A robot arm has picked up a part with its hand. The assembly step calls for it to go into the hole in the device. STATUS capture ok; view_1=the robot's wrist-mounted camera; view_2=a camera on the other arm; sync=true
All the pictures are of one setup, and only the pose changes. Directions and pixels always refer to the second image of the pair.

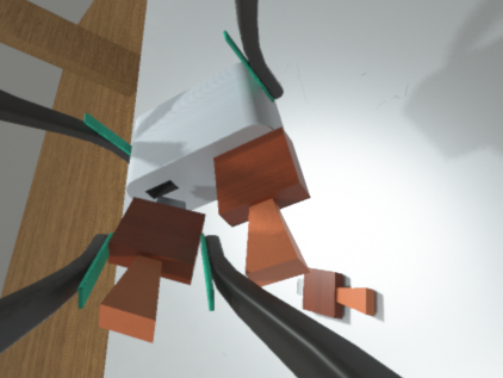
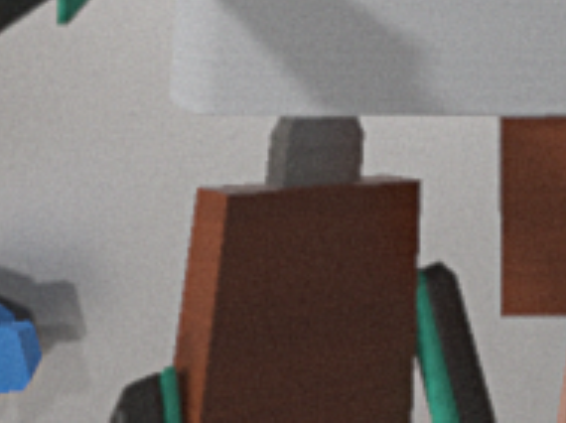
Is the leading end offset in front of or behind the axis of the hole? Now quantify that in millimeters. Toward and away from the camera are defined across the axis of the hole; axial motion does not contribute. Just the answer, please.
2 mm behind
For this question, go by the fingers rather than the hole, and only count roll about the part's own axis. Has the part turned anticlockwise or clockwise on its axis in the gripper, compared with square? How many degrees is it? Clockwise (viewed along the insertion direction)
7° clockwise
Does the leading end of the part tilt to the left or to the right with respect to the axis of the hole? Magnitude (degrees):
4° right
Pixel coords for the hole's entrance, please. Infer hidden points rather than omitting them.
x=291, y=78
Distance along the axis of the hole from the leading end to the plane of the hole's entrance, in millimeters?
6 mm

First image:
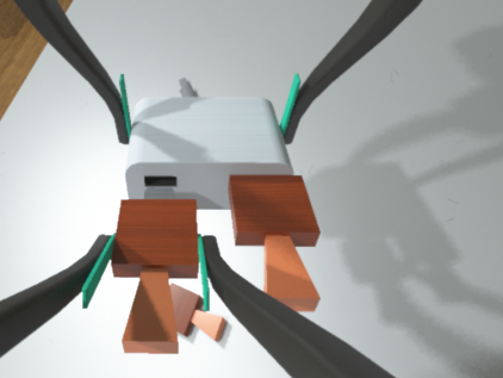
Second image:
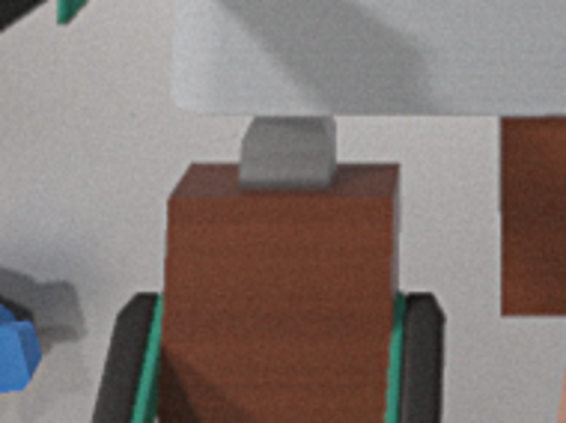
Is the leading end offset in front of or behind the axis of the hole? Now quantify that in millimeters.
0 mm
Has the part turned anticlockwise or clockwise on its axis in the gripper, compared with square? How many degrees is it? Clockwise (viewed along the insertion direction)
0°
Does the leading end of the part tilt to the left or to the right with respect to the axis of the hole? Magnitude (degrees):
0°
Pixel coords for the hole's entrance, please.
x=291, y=78
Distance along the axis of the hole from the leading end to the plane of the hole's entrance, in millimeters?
5 mm

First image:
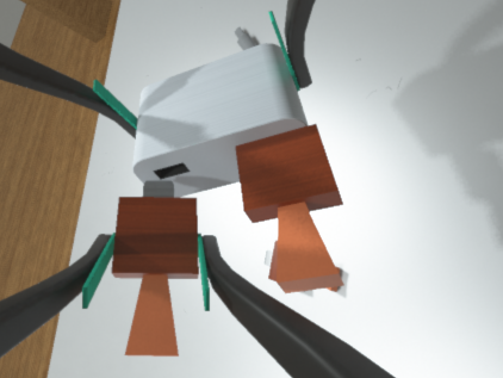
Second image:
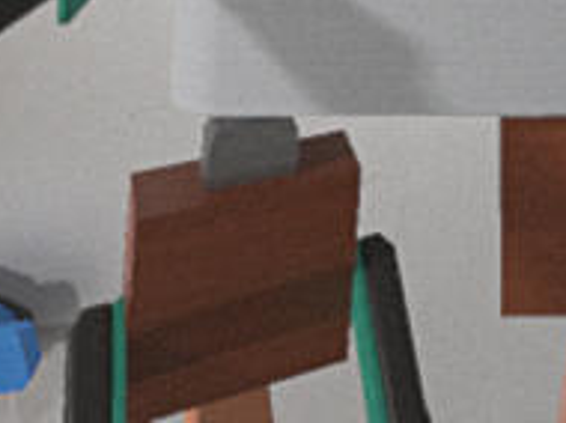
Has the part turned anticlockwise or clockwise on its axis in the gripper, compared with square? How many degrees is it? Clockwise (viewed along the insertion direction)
0°
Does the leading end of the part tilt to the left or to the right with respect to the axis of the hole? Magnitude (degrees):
2° right
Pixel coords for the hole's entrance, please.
x=291, y=78
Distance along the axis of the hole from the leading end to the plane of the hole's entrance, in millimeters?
4 mm

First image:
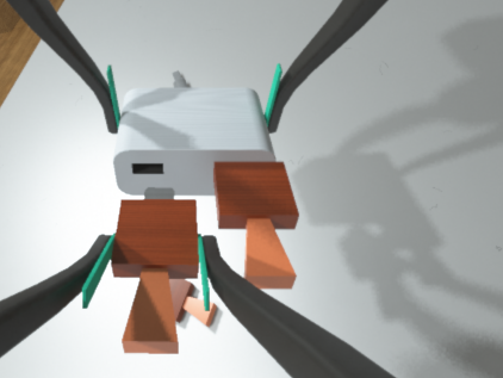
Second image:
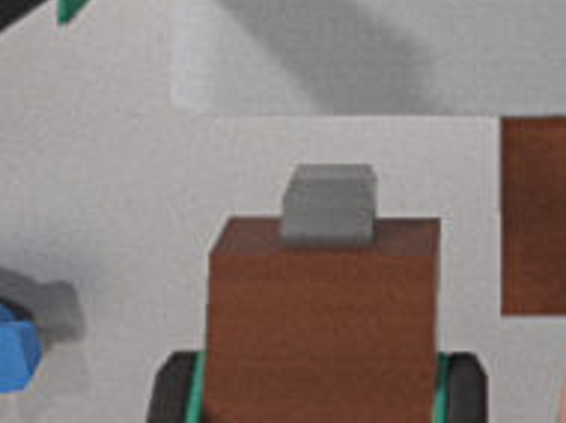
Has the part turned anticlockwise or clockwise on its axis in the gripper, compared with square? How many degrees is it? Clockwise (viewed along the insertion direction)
0°
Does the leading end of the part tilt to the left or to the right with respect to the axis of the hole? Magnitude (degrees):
1° right
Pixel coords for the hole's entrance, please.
x=291, y=78
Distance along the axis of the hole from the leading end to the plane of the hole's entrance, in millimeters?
11 mm

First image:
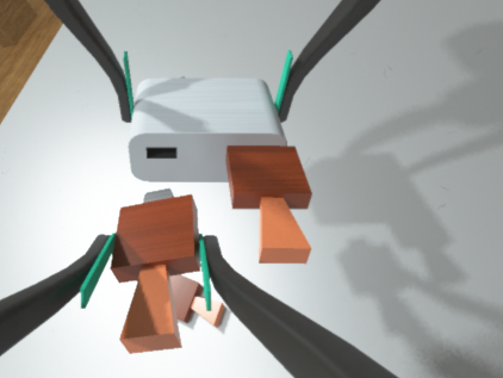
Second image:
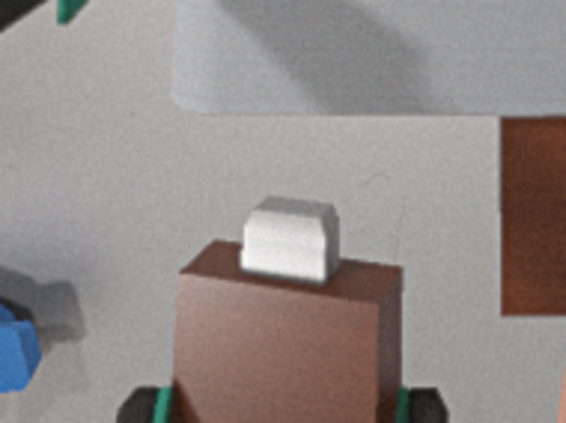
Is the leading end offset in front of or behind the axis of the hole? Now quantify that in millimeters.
5 mm behind
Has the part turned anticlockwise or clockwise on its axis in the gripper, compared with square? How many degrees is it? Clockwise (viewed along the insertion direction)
15° anticlockwise
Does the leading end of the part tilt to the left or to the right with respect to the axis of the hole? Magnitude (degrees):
0°
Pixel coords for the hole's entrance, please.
x=291, y=78
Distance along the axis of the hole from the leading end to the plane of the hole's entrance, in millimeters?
17 mm
